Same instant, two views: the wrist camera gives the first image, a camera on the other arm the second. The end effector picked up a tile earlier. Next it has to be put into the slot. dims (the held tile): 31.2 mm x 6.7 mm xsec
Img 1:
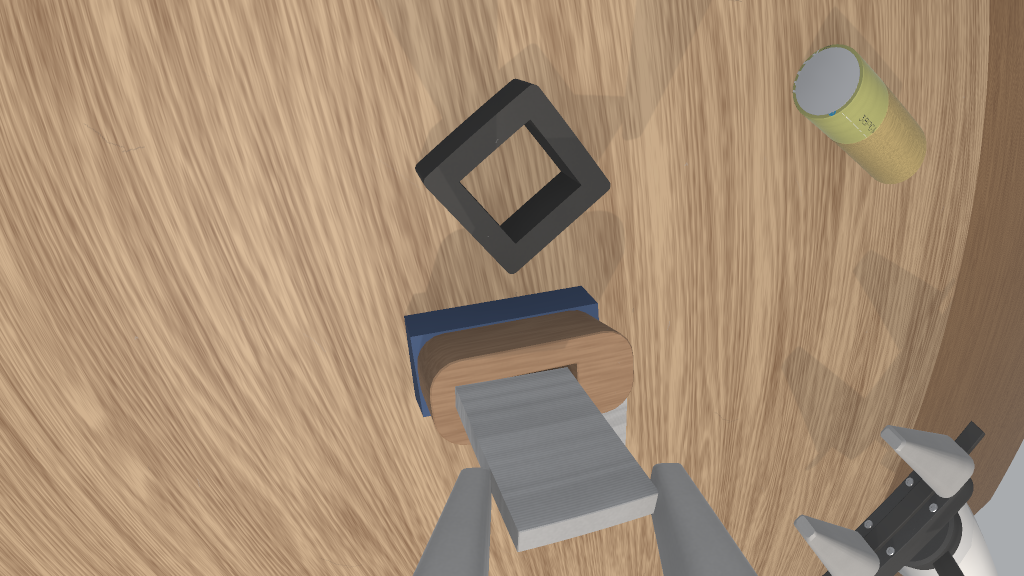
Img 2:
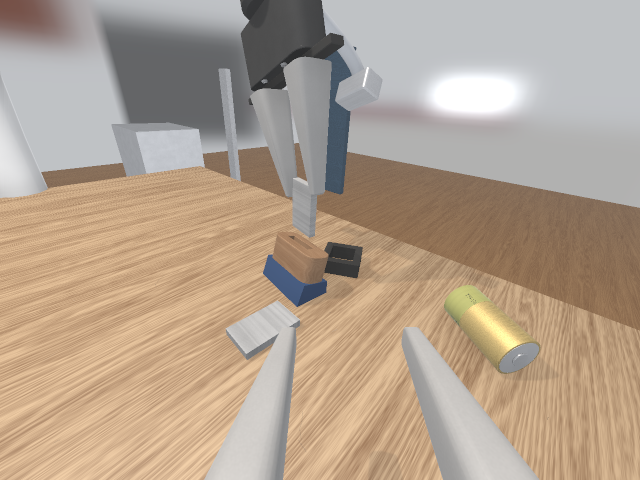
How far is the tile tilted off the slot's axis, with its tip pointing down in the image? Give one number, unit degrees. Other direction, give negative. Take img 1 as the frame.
-14

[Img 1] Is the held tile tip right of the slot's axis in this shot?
no

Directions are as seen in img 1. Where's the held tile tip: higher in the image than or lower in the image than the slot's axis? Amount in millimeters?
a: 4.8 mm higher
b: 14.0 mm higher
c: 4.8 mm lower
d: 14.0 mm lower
a

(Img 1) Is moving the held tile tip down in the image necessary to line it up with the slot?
yes

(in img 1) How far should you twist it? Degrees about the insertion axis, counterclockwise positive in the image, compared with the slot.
+3

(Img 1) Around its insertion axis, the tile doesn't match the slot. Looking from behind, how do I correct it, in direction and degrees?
Counter-clockwise by 3°

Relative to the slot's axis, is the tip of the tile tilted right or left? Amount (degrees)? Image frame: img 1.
left, 2°

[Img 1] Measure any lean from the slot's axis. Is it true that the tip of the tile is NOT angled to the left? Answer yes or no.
no

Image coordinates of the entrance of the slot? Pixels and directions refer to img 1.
[525, 387]

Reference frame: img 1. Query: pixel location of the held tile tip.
[512, 386]

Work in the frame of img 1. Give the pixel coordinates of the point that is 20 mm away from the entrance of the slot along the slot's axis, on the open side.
[550, 415]

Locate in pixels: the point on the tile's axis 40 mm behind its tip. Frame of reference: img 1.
[572, 491]

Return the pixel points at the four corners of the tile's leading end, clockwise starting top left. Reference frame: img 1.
[454, 385], [567, 366], [565, 386], [455, 406]

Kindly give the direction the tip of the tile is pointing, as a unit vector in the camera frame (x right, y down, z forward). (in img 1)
[-0.32, -0.43, 0.84]

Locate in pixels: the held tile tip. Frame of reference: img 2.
[303, 230]

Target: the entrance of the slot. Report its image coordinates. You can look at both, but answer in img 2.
[300, 242]

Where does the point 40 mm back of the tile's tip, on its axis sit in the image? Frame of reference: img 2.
[304, 192]

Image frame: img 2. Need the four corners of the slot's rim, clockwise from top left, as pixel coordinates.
[288, 235], [294, 235], [313, 248], [307, 249]

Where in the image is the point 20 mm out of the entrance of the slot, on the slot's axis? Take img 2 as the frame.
[305, 222]

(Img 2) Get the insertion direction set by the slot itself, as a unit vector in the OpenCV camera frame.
[-0.24, 0.92, 0.32]

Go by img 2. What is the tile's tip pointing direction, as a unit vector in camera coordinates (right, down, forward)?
[-0.06, 0.87, 0.48]

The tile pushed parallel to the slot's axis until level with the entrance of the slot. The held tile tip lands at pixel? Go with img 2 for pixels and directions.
[301, 239]

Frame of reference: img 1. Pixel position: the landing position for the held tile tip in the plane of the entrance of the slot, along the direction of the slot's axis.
[502, 374]
